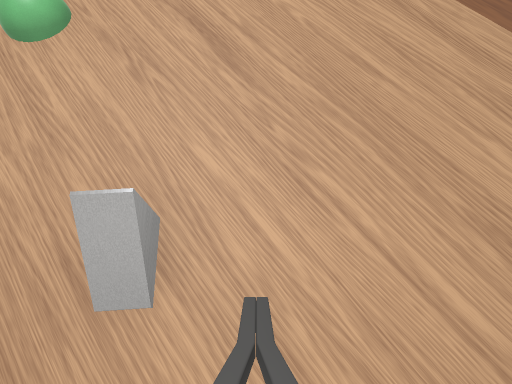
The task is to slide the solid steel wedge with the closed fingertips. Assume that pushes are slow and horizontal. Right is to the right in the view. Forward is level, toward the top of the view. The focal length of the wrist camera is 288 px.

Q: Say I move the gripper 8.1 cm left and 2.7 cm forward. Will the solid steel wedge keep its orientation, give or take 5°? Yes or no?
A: No

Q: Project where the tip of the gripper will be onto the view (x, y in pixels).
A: [113, 253]

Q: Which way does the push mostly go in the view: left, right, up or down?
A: left

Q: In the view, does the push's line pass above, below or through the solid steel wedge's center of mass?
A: Below it
